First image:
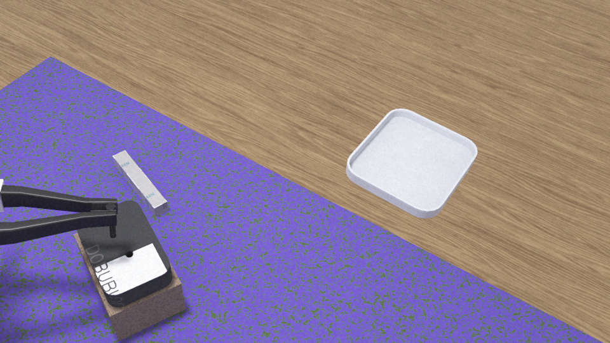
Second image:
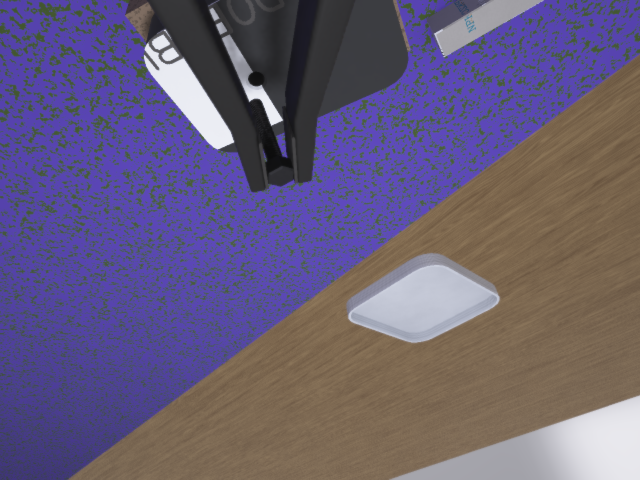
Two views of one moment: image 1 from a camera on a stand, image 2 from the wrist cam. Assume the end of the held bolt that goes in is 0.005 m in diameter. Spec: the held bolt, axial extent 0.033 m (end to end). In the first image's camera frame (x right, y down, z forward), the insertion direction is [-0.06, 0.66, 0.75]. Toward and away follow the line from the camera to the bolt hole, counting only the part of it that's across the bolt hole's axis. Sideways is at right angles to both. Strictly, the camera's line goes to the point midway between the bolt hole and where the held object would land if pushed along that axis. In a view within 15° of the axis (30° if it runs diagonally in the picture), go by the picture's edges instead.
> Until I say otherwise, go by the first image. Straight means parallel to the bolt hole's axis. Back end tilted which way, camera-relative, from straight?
Away from the camera.

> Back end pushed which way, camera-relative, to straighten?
Toward the camera.
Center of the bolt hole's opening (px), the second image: (256, 80)
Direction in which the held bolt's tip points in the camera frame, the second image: [-0.31, -0.80, 0.51]

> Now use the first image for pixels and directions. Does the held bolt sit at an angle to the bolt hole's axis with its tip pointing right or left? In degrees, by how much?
Left, 8 degrees

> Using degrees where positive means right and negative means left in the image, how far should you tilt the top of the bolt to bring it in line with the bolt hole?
-8°
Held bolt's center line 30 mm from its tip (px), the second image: (279, 169)
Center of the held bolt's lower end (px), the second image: (255, 104)
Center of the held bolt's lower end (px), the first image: (113, 236)
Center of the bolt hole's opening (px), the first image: (129, 253)
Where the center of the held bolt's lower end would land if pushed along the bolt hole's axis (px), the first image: (118, 255)
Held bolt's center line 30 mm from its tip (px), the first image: (110, 209)
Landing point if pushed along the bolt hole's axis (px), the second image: (252, 59)
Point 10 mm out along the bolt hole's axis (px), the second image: (257, 95)

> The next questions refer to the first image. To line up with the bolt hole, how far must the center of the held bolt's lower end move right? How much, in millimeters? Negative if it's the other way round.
9

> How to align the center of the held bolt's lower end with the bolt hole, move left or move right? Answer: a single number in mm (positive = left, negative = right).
-9

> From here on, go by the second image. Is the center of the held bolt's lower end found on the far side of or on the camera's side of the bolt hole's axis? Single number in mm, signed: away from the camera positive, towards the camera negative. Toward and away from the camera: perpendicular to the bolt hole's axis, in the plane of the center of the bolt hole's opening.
-9

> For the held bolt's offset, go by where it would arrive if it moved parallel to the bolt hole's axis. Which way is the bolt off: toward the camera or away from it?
Toward the camera, 9 mm.
